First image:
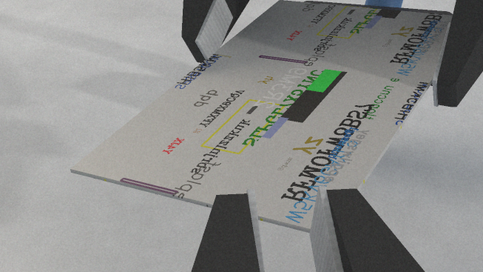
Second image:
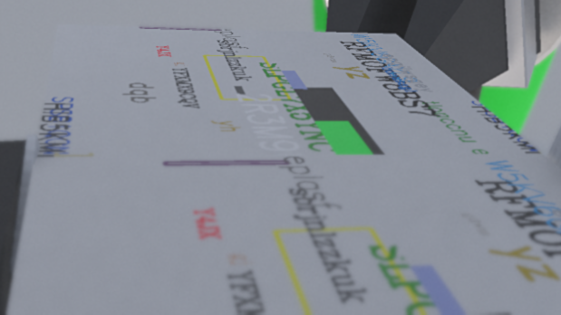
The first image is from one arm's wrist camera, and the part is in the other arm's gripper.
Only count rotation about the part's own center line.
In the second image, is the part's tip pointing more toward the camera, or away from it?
away
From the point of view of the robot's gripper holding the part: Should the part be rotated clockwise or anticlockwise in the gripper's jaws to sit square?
anticlockwise
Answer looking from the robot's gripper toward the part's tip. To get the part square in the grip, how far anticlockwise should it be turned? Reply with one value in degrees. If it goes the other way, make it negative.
4.7
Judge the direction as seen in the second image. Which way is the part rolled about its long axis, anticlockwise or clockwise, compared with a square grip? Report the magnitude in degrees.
clockwise, 4.7°
